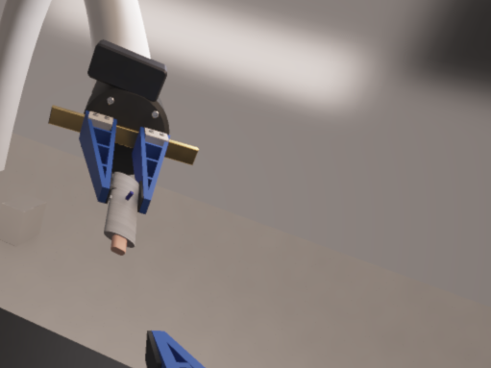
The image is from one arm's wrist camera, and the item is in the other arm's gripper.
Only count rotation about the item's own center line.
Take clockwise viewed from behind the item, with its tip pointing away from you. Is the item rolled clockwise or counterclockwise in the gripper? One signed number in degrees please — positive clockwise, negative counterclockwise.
-15.7
